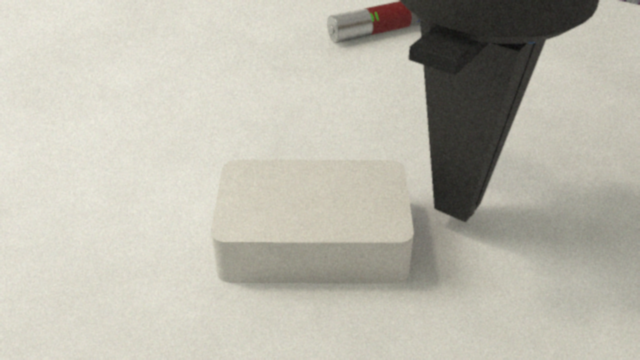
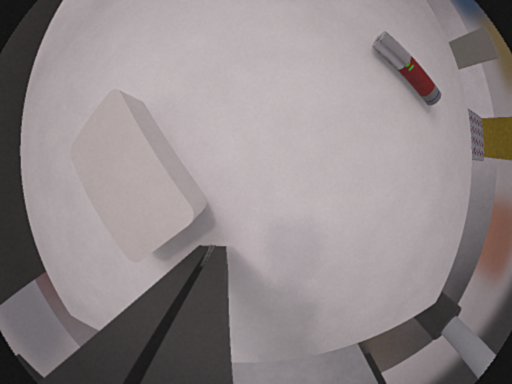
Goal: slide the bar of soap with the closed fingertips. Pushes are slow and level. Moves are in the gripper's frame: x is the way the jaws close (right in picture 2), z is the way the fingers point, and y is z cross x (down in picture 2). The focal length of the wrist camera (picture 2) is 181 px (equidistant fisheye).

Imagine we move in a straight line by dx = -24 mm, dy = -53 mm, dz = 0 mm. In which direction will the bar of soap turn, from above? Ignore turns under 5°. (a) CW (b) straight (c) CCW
c

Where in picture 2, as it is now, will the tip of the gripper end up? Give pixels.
(165, 164)
